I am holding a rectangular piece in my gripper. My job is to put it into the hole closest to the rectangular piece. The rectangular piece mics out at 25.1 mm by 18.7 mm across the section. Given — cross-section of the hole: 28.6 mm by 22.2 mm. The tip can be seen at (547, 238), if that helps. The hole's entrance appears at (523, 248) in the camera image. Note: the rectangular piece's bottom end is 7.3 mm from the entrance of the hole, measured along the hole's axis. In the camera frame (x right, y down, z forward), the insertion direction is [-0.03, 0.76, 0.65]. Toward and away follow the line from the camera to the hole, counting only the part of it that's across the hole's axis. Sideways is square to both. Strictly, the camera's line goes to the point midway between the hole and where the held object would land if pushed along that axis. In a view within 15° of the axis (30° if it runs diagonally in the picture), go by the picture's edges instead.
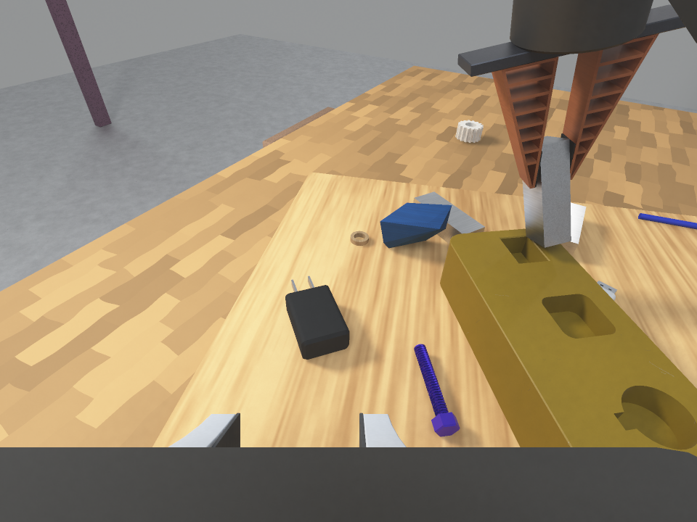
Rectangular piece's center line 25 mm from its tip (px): (546, 205)
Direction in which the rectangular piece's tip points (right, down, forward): [0.23, 0.90, 0.38]
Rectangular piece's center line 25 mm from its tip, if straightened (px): (561, 208)
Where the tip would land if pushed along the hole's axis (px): (544, 246)

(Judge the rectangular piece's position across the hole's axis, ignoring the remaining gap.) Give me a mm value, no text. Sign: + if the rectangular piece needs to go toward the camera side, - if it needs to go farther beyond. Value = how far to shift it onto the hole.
11

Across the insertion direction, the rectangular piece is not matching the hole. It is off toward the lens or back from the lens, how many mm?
Back from the lens, 11 mm.

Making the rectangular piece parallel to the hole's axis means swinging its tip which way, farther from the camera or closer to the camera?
Farther

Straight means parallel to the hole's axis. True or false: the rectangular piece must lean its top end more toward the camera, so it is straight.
True

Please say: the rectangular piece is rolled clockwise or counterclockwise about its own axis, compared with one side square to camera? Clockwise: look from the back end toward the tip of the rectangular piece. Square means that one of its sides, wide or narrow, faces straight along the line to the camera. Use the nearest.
Counterclockwise

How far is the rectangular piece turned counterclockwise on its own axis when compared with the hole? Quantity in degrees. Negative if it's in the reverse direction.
-3

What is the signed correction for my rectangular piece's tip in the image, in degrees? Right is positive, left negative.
-22°
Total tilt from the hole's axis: 23°
